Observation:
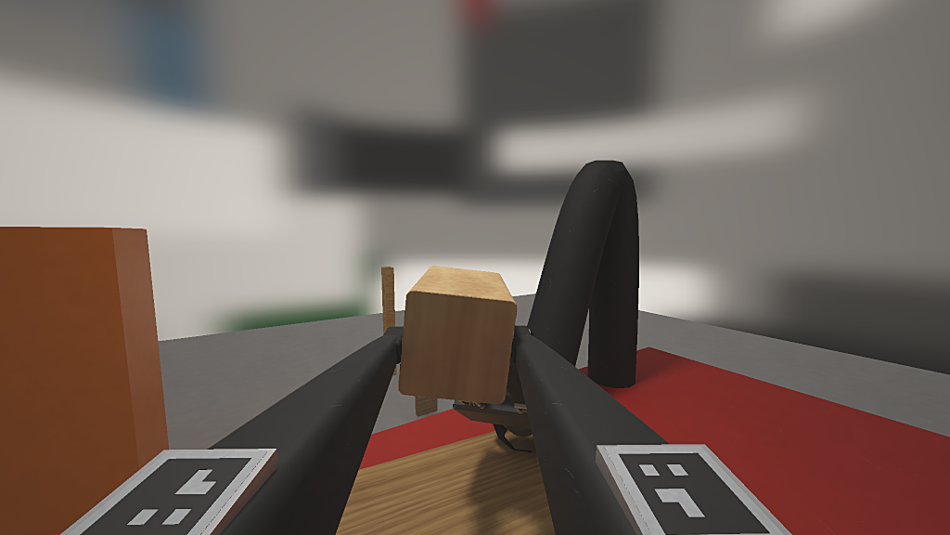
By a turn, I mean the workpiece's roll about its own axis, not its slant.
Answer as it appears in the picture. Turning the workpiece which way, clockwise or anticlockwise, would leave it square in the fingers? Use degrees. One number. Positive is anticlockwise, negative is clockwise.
7

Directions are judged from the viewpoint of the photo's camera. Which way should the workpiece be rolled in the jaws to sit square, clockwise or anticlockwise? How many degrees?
Anticlockwise, 7°

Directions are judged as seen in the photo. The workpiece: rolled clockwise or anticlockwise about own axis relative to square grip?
Clockwise
